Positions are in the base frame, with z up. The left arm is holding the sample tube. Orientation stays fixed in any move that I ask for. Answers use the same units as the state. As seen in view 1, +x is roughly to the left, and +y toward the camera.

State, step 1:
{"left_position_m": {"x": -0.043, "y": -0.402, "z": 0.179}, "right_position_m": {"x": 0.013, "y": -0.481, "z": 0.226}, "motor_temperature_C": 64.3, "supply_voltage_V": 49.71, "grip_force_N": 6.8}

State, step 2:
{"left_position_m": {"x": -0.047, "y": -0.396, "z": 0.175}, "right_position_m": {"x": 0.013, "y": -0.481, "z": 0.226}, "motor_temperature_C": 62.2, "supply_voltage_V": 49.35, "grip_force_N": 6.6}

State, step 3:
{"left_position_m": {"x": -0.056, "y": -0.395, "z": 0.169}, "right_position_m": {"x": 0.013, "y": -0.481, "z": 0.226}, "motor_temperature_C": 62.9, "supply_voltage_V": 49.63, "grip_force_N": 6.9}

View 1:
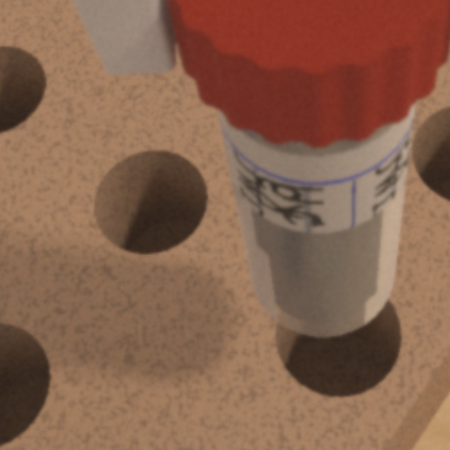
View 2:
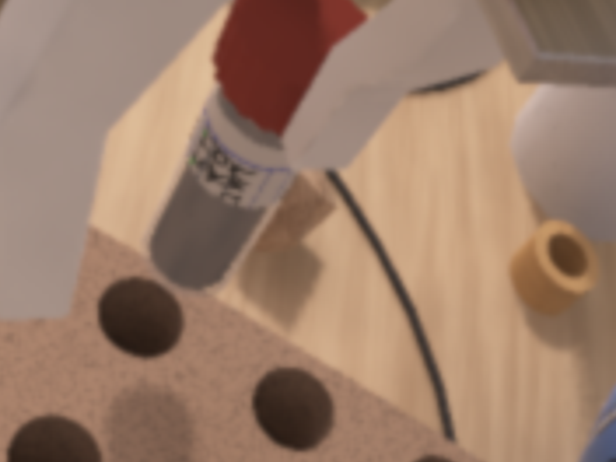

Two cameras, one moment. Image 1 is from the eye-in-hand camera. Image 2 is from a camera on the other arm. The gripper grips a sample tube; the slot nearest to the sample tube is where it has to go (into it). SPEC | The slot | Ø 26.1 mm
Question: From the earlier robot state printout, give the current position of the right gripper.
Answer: {"x": 0.013, "y": -0.481, "z": 0.226}
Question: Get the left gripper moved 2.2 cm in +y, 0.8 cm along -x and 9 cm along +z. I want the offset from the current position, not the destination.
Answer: {"x": -0.008, "y": 0.022, "z": 0.090}
